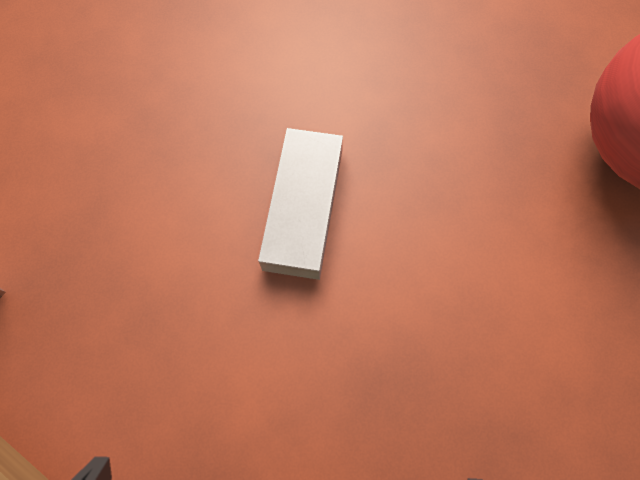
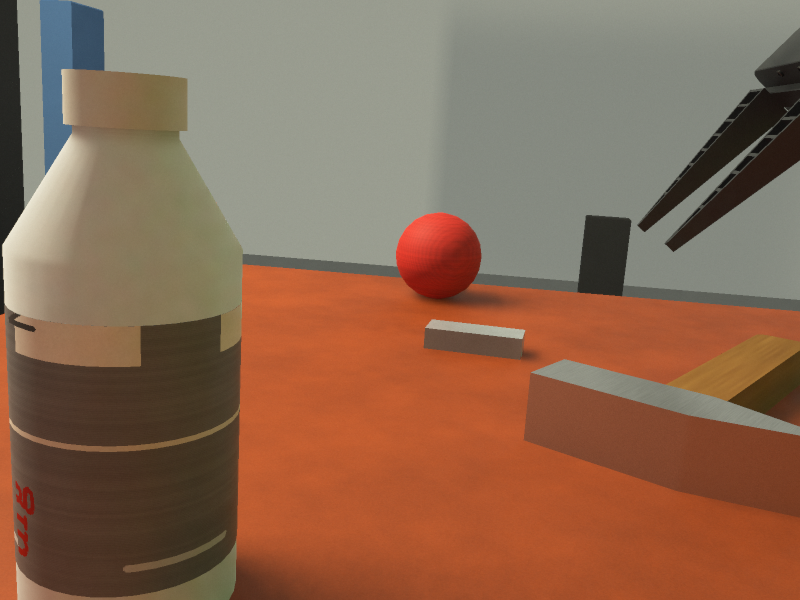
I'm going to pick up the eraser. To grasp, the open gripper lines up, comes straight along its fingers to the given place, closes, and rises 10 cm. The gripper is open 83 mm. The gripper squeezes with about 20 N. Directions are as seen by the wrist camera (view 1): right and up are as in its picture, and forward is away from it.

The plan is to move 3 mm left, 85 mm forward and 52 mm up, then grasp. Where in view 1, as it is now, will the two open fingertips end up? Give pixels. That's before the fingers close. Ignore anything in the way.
(184, 244) and (399, 254)

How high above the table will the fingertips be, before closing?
15 mm

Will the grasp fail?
Yes
